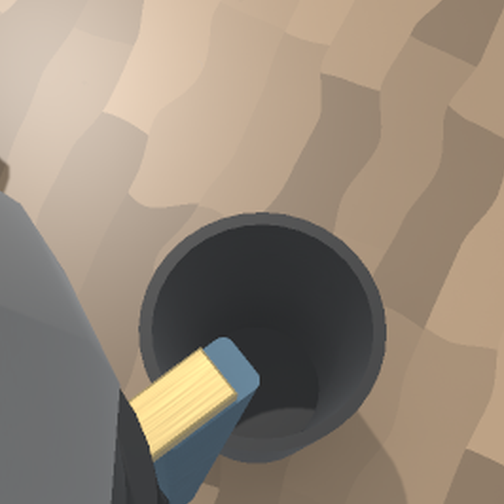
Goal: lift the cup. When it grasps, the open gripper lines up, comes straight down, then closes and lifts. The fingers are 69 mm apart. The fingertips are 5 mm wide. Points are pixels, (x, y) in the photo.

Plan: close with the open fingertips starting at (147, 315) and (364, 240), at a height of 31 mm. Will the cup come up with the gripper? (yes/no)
no
